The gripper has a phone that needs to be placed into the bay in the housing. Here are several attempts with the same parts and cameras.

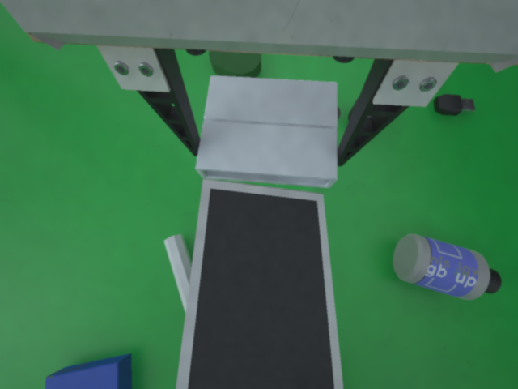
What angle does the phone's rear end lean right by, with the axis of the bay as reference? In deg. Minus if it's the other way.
+3.9

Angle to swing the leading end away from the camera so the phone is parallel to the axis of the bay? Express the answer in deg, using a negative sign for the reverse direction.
-9.1

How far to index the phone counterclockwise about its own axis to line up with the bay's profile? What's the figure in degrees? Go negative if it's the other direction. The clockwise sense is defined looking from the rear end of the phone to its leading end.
+15.2

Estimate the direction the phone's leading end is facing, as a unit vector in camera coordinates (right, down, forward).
[0.02, -0.92, 0.40]

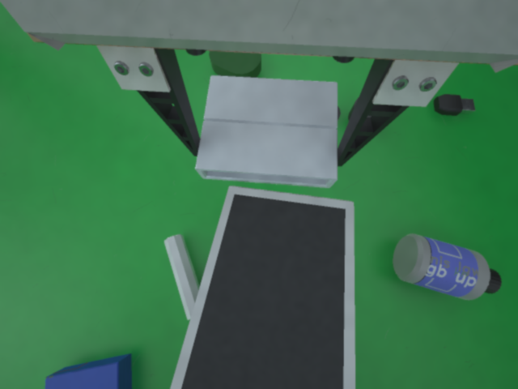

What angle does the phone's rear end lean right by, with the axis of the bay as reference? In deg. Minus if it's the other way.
-5.2

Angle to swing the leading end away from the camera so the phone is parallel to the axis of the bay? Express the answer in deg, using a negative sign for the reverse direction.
-13.9

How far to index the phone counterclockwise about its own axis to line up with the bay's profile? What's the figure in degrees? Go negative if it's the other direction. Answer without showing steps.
-4.6

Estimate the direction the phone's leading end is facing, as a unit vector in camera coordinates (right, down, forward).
[0.19, -0.87, 0.47]

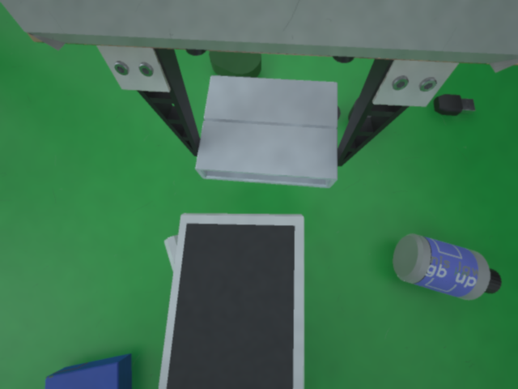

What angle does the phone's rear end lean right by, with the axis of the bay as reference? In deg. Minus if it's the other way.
+2.3

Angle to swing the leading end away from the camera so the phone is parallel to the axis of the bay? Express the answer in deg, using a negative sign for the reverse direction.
+0.8

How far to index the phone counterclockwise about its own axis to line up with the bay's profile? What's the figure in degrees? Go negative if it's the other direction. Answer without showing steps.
-12.1

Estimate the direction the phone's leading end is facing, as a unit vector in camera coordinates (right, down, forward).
[0.05, -0.97, 0.24]

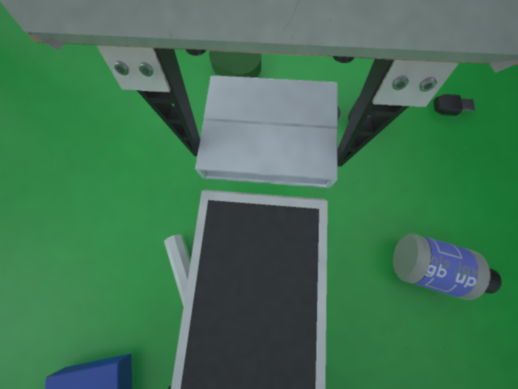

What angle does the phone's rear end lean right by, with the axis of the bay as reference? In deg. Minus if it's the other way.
0.0

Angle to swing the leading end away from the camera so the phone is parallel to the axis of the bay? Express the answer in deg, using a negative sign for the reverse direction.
0.0

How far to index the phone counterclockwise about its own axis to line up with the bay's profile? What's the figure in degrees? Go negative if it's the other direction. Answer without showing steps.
0.0

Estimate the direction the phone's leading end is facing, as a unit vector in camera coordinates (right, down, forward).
[0.09, -0.96, 0.25]

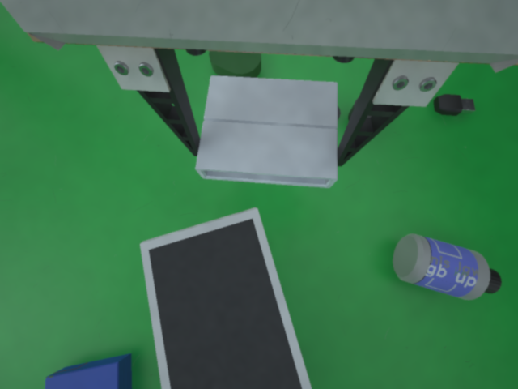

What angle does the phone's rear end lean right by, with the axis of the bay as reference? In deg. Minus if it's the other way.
+21.1

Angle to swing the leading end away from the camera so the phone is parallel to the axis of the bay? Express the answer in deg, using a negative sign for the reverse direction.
-4.4

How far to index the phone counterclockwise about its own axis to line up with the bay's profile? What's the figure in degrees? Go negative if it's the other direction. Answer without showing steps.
-1.1

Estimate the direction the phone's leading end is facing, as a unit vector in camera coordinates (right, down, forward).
[-0.28, -0.92, 0.26]

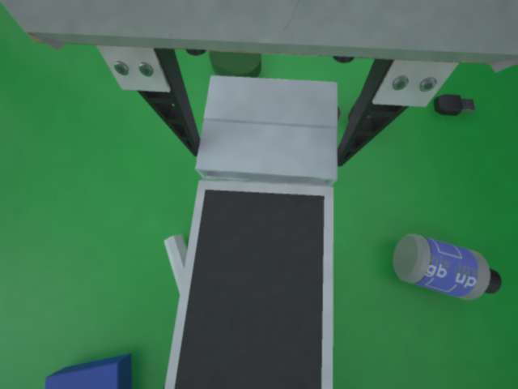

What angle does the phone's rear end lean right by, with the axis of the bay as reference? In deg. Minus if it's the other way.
-0.1

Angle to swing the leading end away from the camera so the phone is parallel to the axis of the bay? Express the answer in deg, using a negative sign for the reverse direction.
-0.5

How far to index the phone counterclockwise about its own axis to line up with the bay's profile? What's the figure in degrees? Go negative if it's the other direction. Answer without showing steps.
-5.4

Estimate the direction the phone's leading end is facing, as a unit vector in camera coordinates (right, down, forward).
[0.09, -0.96, 0.26]

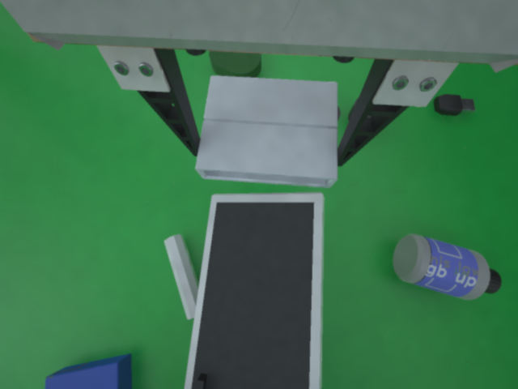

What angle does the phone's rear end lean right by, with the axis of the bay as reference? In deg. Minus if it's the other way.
0.0

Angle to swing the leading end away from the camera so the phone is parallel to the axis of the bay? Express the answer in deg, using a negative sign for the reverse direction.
0.0

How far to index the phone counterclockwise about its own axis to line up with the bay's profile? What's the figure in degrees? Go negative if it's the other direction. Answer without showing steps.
-20.0

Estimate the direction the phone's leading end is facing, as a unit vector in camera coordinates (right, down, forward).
[0.09, -0.96, 0.25]

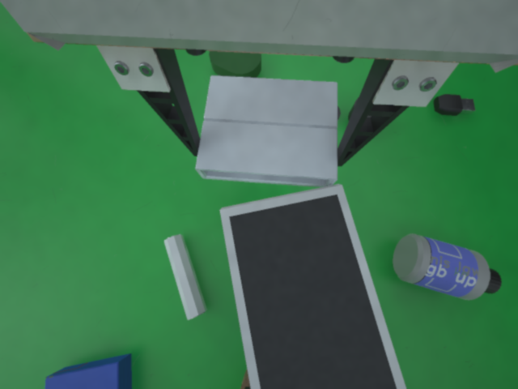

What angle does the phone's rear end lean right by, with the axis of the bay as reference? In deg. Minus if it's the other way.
+17.0

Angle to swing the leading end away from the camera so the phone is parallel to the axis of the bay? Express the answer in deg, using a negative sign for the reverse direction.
+1.0

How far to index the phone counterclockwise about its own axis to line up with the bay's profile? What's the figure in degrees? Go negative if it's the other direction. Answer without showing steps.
+2.6

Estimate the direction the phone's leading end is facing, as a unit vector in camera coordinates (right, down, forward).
[-0.21, -0.95, 0.24]
